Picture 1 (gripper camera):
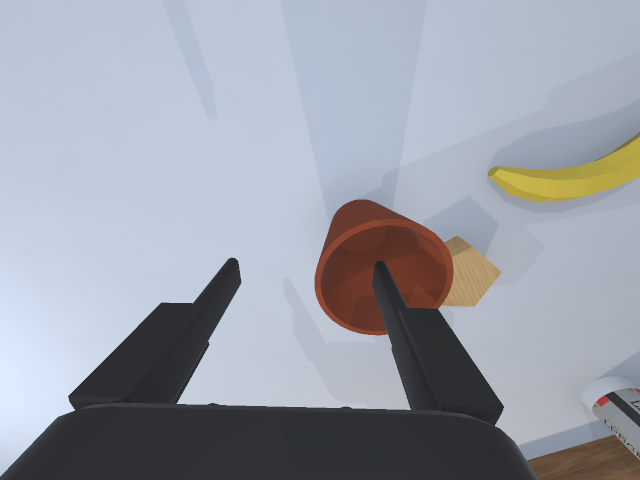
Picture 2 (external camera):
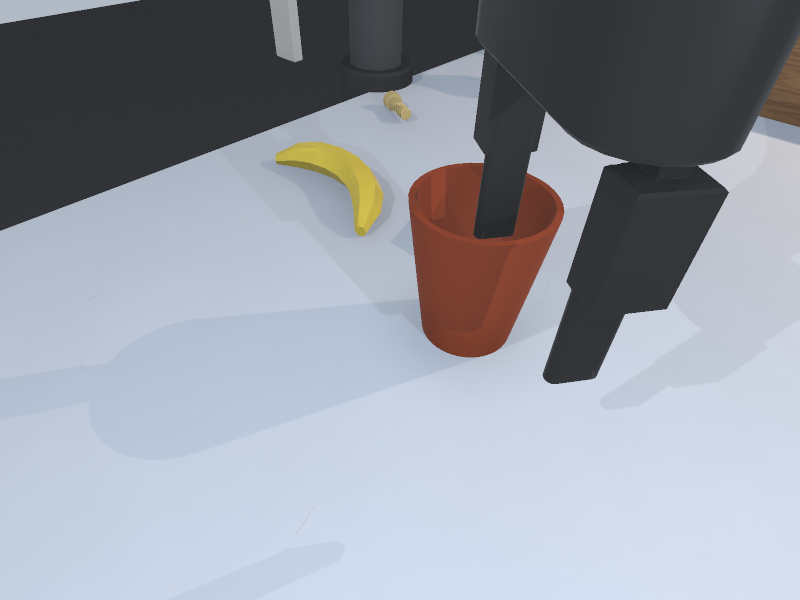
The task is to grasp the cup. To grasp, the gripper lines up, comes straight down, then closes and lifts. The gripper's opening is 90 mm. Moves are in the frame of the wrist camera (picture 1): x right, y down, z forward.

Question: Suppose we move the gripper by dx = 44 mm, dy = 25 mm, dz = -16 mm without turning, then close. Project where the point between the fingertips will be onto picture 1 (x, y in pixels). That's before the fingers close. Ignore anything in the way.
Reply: [377, 317]

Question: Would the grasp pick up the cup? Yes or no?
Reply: No

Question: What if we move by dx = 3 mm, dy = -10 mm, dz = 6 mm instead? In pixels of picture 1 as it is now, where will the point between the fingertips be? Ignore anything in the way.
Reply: [311, 257]

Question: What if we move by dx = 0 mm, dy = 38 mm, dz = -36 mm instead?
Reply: [302, 355]

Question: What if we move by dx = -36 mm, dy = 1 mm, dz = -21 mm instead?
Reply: [243, 279]

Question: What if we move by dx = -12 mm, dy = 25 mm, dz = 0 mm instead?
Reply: [288, 309]
